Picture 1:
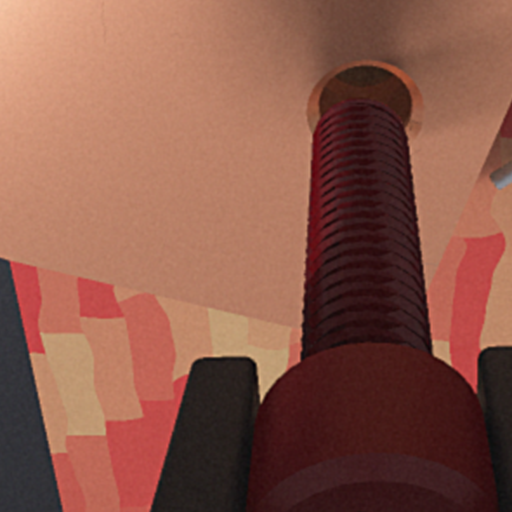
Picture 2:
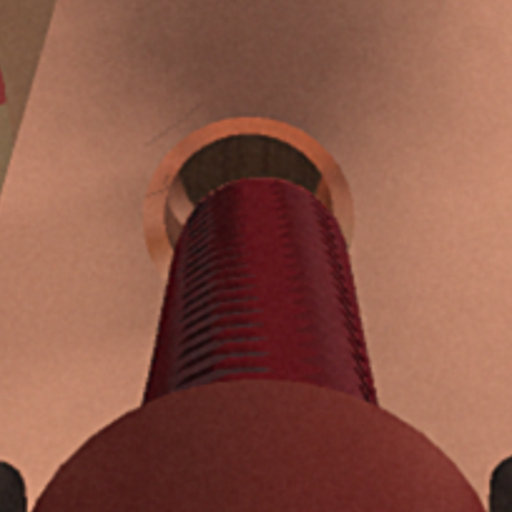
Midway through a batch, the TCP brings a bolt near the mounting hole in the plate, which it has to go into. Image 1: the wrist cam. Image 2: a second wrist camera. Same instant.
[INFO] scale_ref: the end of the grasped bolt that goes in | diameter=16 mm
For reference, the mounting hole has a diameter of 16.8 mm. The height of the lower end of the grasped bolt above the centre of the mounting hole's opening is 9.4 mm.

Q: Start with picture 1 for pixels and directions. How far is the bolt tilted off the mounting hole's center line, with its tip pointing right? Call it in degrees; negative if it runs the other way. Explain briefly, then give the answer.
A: Tip at (359, 137)
50 mm back along its center line: (367, 360)
If it were straight, that would be at (366, 360)
The difference has a component of 1.2 px right
At about 8.48 px/mm, that's 1.2 / 8.48 = 0.1 mm
Its back end leans asin(0.1 / 50) = 0° that way
So: 0

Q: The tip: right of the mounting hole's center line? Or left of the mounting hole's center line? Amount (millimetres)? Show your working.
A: Tip at (359, 137), mounting hole at (365, 113)
Gap along the axis ≈ 9.4 mm
Pushed straight in, it lands at (359, 109)
Its miss has a component of 6.5 px left
Scale that way ≈ 5.71 px/mm
Offset = 6.5 / 5.71 = 1.1 mm
So: left, 1.1 mm

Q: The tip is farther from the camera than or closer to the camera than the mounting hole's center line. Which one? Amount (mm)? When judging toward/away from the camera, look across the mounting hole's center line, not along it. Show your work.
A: Picture 1: tip at (359, 137), mounting hole at (365, 113)
Picture 2: tip at (260, 257), mounting hole at (248, 222)
Let g be the gap along the axis, d the offset away from picture 1's camera, and s the offset to the right in picture 1
s ≈ -1.1 mm
In picture 1 it looks 4.0 mm out along the axis: 0.5 g + 0.87 d + 0.01 s = 4.0
In picture 2 it looks 3.2 mm out along the axis: 0.27 g - 0.96 d + 0.04 s = 3.2
Solving: g = 9.3 mm, d = -0.8 mm
So: closer, 0.8 mm

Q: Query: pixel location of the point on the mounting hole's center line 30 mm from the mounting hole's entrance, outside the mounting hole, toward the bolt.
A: (369, 216)

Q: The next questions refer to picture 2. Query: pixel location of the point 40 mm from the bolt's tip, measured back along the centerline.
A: (259, 438)

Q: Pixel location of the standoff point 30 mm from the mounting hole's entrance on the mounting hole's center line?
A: (246, 325)

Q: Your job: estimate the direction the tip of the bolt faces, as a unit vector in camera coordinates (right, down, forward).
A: [0.00, -0.35, 0.94]

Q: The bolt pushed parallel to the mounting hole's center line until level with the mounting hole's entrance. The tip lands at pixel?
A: (260, 229)

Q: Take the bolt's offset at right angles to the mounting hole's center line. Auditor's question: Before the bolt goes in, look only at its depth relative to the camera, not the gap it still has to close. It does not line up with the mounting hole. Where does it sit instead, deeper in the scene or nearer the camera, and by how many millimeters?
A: Deeper in the scene, 0.8 mm
